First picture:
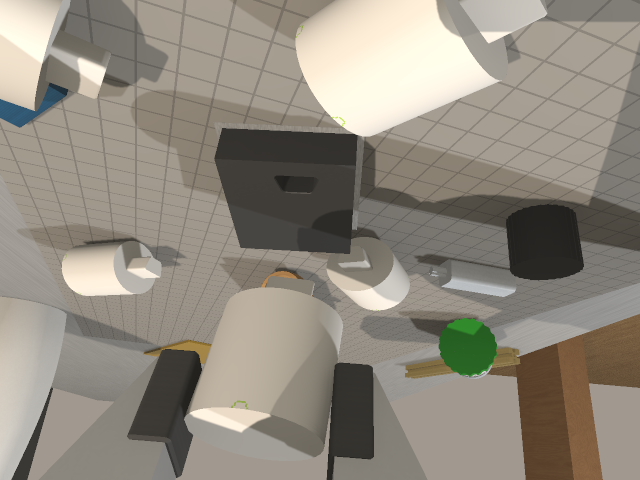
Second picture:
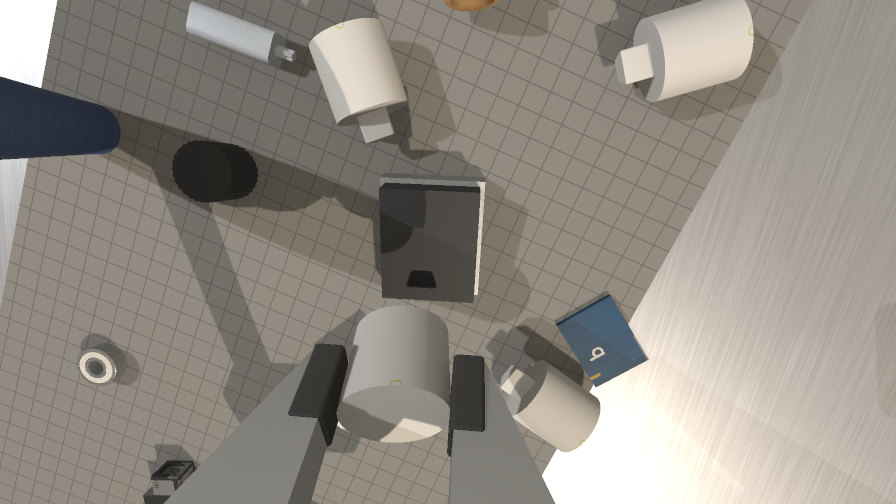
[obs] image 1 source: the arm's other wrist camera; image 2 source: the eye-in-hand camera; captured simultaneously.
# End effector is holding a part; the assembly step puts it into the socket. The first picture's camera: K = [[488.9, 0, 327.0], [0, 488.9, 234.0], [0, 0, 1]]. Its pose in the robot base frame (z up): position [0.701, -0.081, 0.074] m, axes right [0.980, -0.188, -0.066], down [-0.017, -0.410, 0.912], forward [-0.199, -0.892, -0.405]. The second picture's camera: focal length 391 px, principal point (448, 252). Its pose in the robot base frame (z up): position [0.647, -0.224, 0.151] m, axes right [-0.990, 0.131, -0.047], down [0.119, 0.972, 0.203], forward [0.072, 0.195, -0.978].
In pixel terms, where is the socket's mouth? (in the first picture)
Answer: (296, 185)
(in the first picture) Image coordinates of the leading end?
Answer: (292, 286)
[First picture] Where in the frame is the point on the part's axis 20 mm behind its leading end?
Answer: (272, 363)
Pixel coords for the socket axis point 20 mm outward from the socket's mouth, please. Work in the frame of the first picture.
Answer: (288, 251)
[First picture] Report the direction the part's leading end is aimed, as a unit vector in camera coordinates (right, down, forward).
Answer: [0.15, -0.70, 0.70]
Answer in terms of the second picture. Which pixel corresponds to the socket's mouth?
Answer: (421, 279)
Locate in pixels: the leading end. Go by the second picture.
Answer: (404, 312)
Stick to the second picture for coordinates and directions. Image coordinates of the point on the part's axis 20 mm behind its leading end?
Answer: (399, 364)
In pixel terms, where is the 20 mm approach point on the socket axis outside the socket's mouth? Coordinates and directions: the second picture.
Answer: (414, 305)
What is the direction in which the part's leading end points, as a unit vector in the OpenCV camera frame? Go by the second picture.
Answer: [-0.03, -0.54, 0.84]
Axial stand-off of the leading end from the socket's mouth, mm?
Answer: 28 mm
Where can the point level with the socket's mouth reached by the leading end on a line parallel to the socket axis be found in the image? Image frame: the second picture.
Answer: (416, 274)
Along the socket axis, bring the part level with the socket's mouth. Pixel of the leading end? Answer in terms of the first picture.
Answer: (303, 189)
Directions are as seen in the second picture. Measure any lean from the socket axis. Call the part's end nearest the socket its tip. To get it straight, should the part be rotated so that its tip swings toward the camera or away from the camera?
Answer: Away from the camera
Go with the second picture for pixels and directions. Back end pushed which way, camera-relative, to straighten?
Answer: Toward the camera.
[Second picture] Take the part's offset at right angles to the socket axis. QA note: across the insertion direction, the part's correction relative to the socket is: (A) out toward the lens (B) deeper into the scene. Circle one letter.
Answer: B
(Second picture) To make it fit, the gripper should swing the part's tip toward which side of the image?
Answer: Right
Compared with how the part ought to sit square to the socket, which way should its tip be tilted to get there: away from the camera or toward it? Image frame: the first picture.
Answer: Toward it
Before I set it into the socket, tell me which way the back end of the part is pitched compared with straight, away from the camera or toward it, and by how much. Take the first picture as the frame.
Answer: Toward the camera by 11°
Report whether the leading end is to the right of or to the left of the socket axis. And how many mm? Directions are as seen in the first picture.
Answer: 2 mm right
